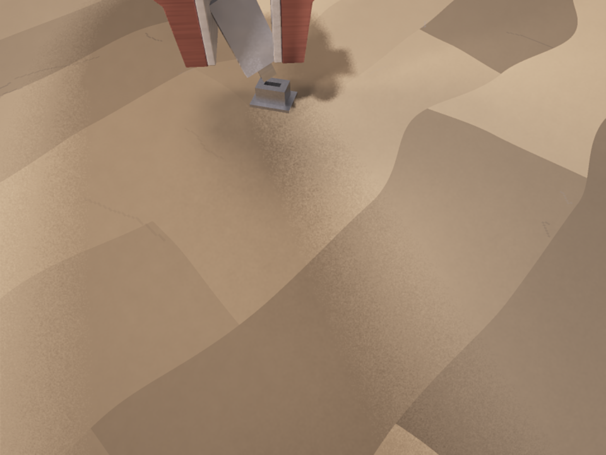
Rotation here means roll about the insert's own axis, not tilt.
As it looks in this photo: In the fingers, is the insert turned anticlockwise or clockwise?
anticlockwise

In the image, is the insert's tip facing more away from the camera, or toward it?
away

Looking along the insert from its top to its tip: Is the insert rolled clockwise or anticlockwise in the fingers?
anticlockwise
